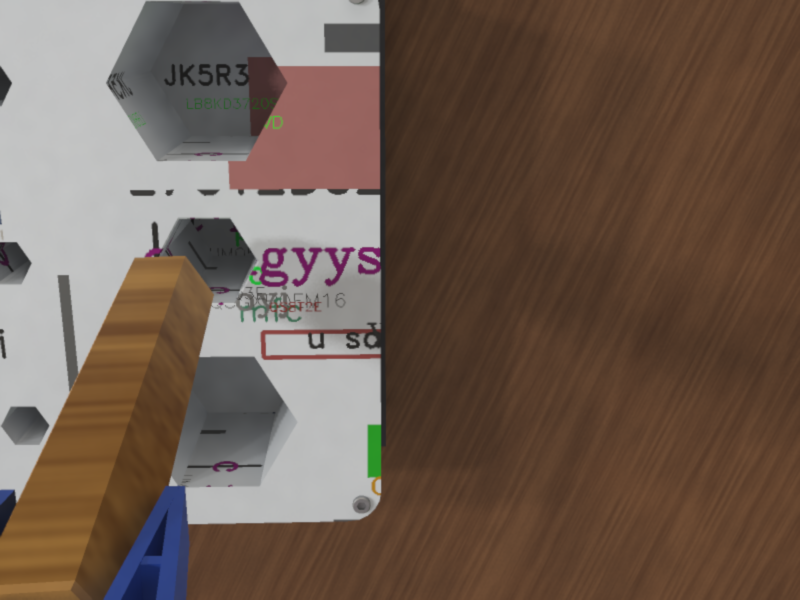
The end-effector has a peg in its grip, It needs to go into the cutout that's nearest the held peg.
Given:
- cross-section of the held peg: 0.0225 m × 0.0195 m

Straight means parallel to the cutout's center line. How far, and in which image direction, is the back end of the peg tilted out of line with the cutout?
3° to the right
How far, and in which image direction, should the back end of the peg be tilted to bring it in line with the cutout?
3° to the left
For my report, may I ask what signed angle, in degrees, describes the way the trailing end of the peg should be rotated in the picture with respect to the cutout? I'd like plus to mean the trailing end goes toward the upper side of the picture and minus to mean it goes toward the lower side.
+7°
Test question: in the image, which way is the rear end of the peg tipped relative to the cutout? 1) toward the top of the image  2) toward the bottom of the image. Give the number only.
2
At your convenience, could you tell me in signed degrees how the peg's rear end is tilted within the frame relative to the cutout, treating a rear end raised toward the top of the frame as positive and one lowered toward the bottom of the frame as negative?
-7°
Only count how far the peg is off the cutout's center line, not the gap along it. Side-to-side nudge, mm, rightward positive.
5.2 mm
